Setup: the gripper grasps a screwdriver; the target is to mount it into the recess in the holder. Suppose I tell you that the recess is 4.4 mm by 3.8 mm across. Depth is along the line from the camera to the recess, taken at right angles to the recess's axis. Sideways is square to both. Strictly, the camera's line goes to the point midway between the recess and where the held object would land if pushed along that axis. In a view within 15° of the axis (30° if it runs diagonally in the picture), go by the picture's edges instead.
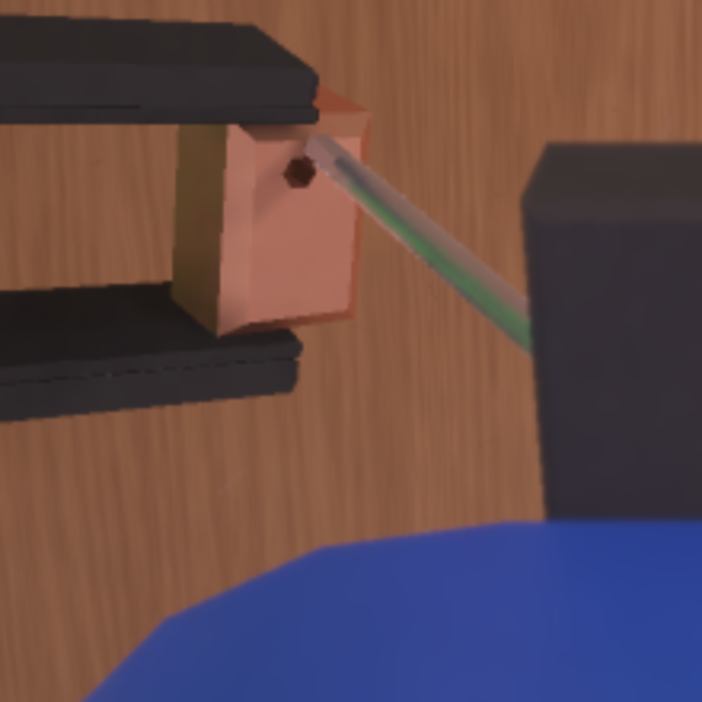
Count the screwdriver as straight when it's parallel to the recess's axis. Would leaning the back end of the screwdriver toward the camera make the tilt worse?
Yes

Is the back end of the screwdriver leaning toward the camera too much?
Yes

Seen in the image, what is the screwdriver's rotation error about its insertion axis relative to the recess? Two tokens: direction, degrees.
anticlockwise 11

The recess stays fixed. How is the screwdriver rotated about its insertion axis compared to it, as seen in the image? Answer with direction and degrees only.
counterclockwise 11 degrees

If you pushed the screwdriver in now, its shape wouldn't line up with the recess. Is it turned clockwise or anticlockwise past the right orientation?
It's turned anticlockwise past it.

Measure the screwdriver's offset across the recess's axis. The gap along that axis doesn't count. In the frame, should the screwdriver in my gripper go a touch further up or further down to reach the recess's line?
down
